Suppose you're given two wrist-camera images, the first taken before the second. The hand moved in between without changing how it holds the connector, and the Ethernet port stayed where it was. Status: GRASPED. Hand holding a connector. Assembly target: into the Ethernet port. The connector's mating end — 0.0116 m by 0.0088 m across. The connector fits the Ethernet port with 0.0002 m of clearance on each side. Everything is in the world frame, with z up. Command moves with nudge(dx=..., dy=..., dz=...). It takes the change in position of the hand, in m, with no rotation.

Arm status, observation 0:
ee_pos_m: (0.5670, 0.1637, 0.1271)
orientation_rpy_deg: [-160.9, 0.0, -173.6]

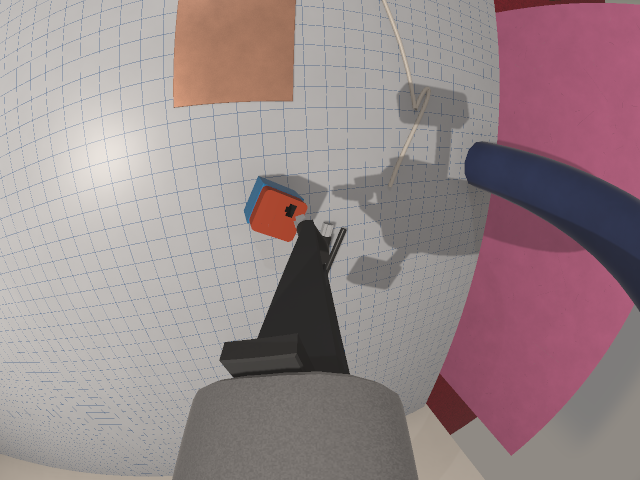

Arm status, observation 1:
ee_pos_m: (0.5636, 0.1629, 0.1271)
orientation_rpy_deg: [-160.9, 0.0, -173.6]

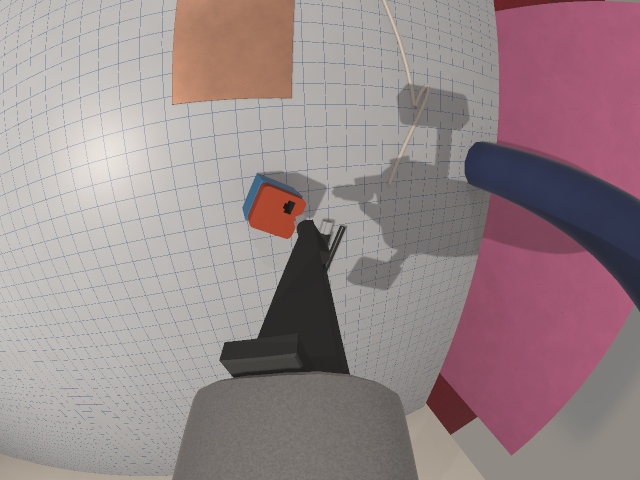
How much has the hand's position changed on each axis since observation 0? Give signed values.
(-0.0034, -0.0008, 0.0000)

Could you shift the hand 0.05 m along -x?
nudge(dx=-0.0500, dy=0.0000, dz=0.0000)
